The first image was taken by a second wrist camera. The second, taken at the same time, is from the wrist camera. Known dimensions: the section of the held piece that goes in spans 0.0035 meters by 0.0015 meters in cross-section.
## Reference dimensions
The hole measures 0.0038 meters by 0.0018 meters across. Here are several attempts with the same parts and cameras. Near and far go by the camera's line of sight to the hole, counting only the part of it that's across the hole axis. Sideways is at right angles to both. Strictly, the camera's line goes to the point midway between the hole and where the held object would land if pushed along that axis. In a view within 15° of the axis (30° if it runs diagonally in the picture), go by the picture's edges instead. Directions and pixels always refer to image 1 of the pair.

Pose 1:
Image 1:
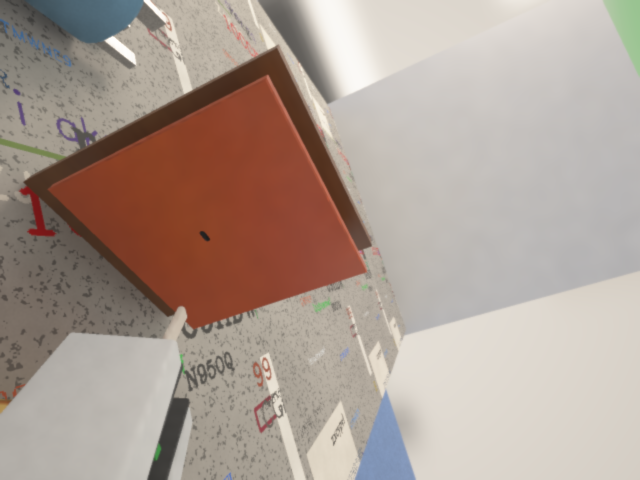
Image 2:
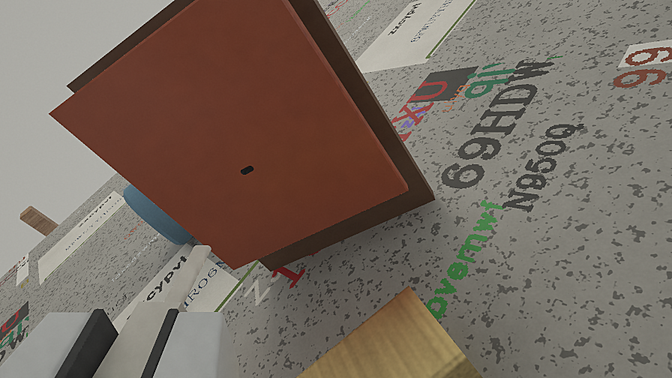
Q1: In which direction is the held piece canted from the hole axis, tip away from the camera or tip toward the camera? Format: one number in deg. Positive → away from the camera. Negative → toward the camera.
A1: +6

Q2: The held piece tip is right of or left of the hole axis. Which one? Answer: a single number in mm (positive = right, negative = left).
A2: +1.7

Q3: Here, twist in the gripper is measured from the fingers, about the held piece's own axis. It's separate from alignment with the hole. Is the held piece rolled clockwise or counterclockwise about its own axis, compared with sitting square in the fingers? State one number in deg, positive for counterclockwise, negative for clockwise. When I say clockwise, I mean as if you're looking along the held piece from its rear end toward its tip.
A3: +8

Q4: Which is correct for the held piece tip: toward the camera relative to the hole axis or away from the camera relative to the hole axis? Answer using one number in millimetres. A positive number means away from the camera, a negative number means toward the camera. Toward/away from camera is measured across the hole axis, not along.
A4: -3.2

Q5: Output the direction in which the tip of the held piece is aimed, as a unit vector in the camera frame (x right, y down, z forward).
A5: [0.01, -0.51, 0.86]

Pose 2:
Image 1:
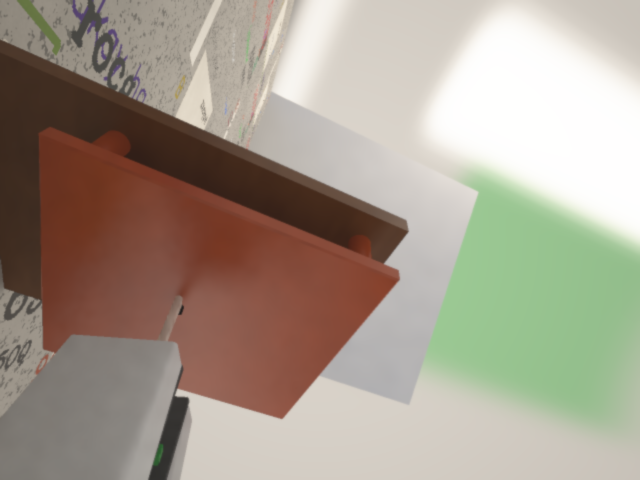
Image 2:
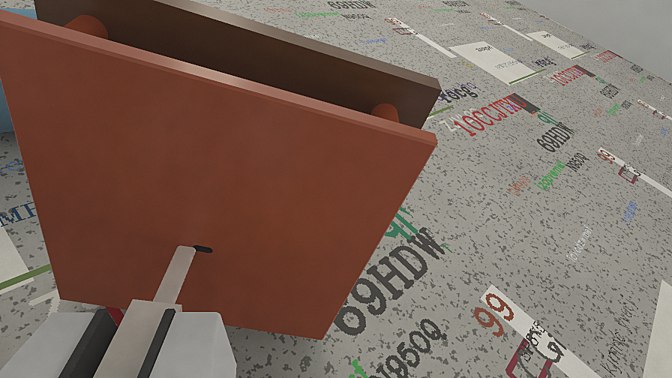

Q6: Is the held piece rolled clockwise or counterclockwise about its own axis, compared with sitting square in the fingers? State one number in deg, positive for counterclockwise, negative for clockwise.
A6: -11

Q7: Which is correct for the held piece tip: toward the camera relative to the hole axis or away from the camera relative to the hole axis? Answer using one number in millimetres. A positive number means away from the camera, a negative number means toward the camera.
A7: -2.8

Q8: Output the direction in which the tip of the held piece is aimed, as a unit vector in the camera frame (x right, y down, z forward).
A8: [0.00, -0.61, 0.79]

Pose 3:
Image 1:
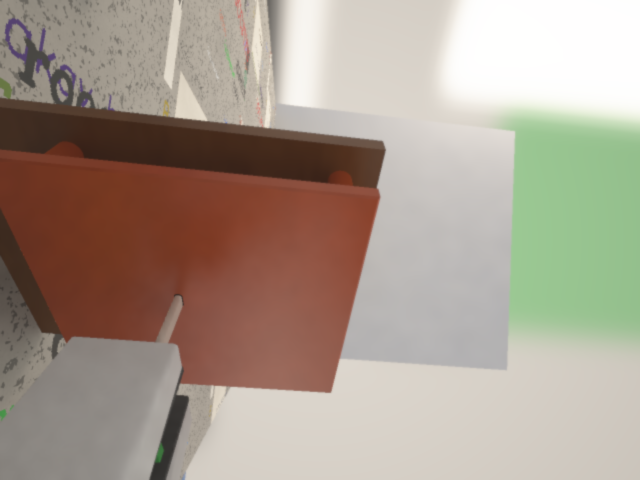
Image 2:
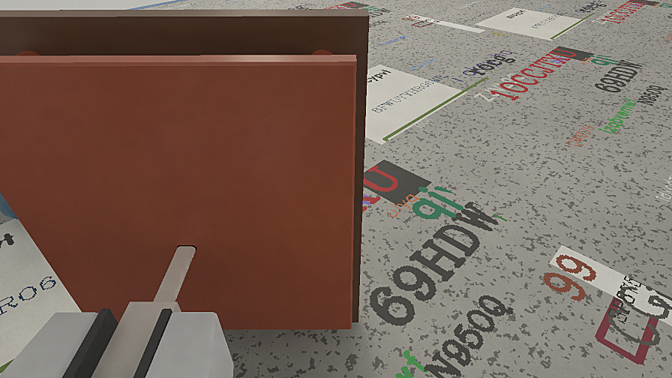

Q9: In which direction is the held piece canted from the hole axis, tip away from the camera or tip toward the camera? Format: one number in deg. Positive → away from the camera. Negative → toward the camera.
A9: 0

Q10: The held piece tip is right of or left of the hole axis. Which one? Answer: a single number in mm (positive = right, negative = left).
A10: 0.0

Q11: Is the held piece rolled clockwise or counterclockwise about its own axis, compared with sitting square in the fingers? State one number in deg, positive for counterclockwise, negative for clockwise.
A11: 0

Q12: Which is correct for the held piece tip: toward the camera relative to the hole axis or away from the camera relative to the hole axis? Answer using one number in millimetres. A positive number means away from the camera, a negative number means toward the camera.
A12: 0.0

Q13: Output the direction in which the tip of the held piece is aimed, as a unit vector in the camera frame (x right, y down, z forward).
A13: [0.00, -0.61, 0.79]

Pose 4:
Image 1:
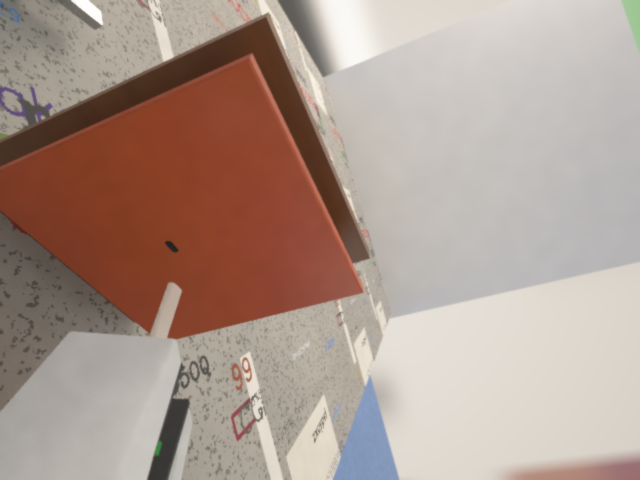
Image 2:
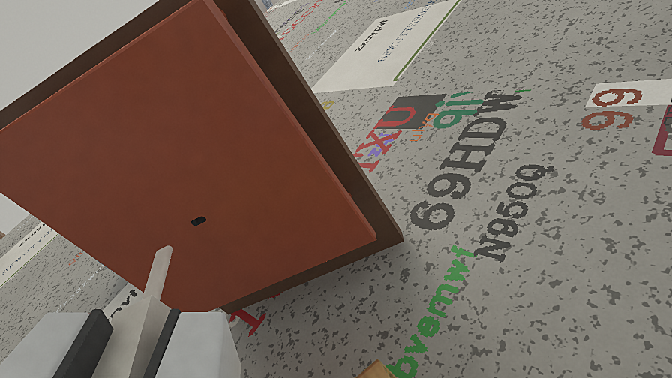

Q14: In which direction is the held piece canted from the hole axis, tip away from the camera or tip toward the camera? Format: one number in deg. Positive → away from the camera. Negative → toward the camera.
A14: -5

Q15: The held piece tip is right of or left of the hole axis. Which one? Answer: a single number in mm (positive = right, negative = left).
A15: +3.8

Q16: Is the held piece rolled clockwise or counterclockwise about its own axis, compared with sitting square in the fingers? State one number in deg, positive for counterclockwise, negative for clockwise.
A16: +26

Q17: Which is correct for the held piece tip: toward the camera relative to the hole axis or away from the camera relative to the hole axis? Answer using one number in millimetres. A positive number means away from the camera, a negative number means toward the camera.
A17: -4.1

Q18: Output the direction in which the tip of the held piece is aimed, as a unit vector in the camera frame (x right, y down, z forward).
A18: [0.01, -0.73, 0.69]

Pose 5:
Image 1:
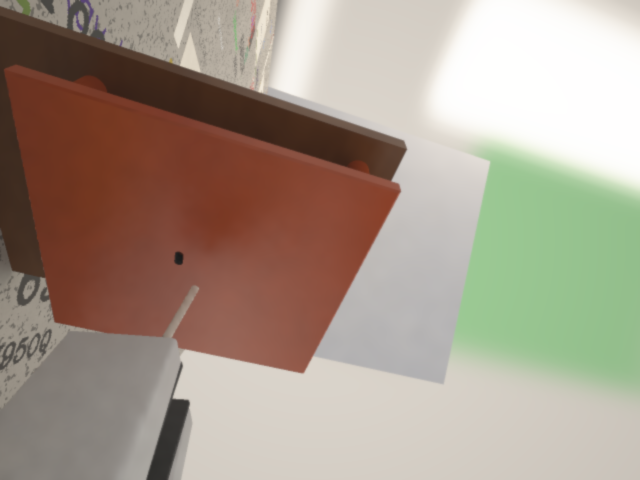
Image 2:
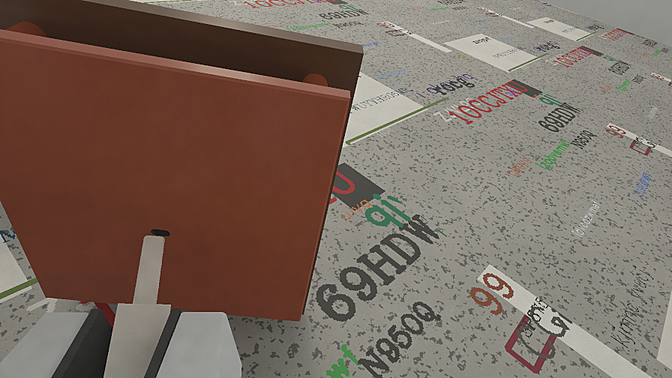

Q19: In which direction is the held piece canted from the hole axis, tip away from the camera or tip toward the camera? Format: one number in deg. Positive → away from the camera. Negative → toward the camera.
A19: -13

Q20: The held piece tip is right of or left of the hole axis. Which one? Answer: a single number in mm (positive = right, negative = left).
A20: +5.2

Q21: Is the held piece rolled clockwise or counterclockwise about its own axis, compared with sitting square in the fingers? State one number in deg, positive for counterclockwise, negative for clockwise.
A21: -25

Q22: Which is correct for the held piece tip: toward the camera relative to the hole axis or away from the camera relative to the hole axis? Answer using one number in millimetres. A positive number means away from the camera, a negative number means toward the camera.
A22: +0.4

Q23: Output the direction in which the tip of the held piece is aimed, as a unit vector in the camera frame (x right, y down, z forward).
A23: [0.23, -0.71, 0.67]

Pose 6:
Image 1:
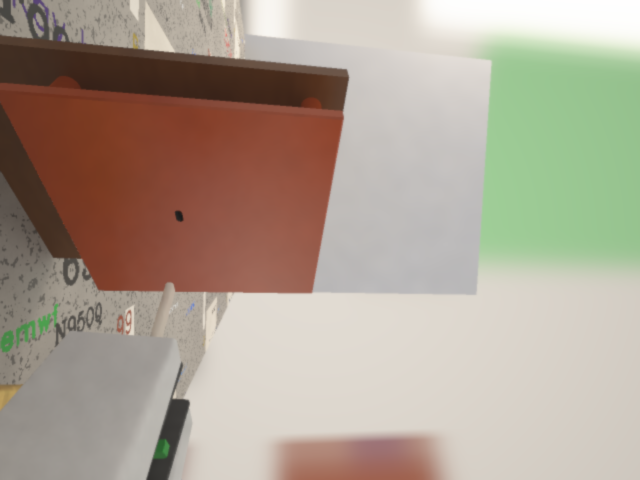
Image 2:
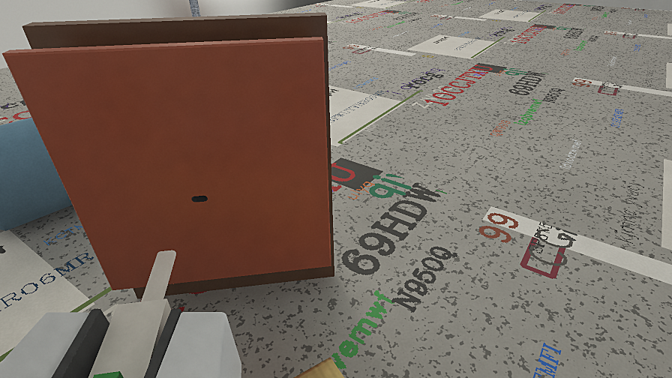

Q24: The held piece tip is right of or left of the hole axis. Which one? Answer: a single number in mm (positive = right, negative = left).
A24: +2.1

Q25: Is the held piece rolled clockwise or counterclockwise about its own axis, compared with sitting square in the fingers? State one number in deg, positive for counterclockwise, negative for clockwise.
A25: 0

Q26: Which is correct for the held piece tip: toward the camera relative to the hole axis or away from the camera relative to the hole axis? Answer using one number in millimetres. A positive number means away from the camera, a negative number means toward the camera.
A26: -2.8

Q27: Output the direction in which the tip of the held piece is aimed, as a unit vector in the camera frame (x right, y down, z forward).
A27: [-0.04, -0.73, 0.69]
